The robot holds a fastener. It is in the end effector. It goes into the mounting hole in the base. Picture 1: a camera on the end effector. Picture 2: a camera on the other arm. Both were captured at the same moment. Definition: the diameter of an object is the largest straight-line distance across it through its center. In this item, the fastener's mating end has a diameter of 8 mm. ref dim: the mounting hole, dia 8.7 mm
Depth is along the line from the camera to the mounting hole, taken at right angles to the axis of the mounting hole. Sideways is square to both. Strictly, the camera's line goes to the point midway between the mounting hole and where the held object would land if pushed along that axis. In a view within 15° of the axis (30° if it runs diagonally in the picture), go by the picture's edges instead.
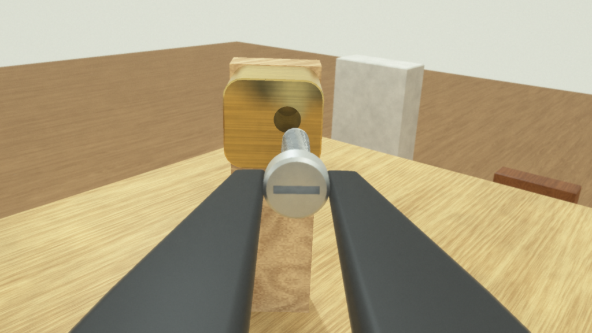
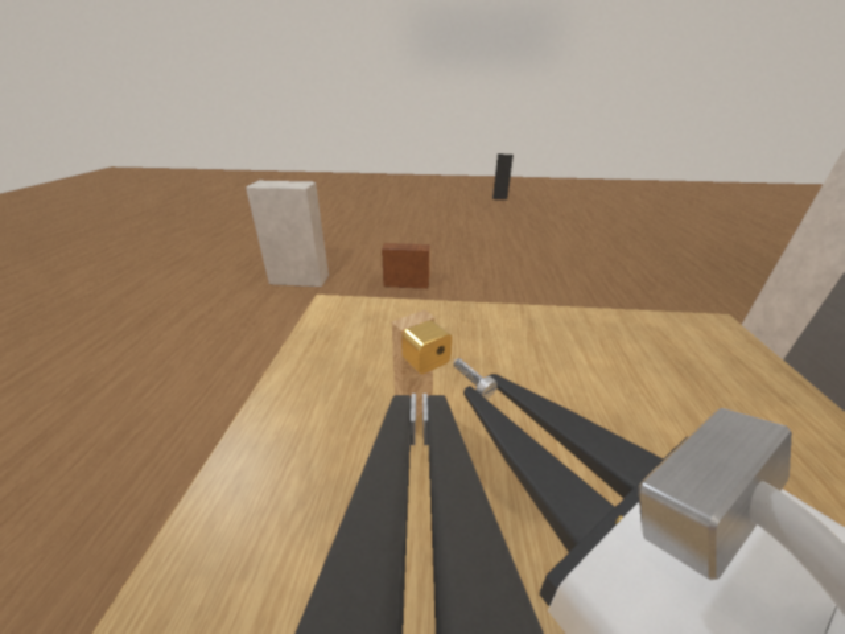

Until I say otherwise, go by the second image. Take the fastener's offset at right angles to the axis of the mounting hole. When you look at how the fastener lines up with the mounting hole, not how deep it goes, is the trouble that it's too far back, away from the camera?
Yes

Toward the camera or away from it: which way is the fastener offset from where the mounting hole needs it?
Away
